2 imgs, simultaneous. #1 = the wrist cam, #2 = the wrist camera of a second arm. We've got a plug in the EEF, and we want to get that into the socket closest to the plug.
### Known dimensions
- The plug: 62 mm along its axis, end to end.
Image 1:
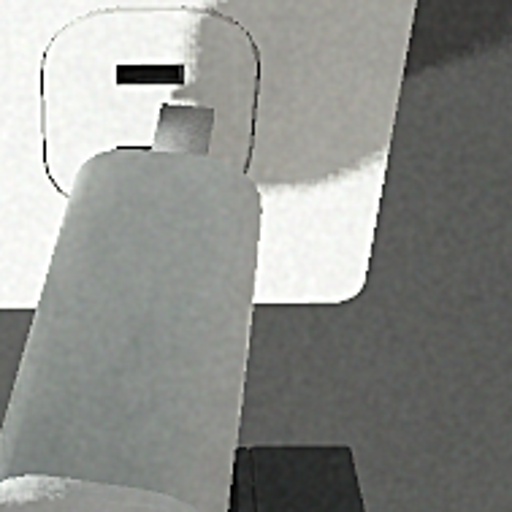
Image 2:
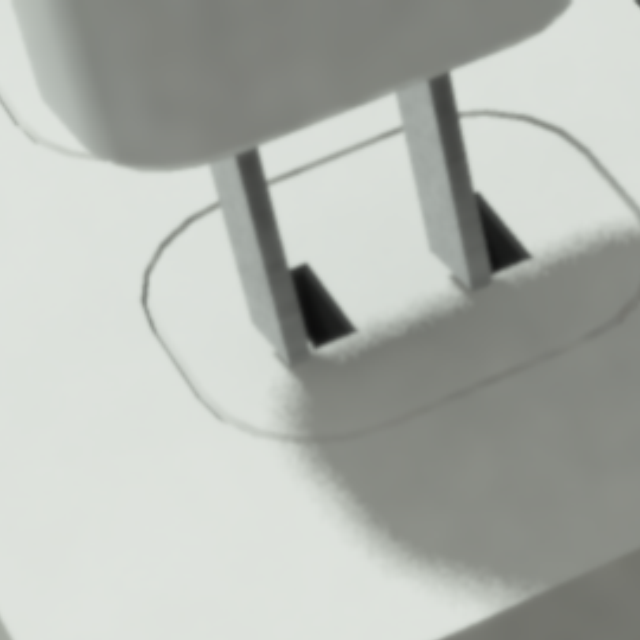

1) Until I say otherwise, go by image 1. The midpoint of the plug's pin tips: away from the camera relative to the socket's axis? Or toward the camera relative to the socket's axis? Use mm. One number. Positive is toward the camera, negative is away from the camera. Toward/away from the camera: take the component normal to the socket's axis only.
-4.2
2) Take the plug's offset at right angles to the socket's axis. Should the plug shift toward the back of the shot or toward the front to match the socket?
Toward the front
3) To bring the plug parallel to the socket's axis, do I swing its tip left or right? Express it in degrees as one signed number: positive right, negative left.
-11
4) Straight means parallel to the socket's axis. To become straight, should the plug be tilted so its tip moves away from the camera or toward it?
It should be tilted so its tip moves toward the camera.
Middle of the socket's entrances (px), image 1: [149, 116]
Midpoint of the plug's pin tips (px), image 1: [186, 149]
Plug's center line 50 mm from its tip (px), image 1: [119, 489]
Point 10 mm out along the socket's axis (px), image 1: [153, 171]
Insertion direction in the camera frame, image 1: [-0.03, -0.65, 0.76]
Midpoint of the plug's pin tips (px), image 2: [373, 307]
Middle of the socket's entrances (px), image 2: [398, 268]
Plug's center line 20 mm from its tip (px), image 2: [305, 21]
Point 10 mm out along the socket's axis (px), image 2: [378, 148]
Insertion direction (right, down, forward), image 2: [0.09, 0.63, 0.77]
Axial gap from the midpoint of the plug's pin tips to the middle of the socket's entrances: 1.9 mm
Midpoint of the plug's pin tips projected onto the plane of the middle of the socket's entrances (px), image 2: [376, 330]
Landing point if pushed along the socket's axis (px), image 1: [185, 139]
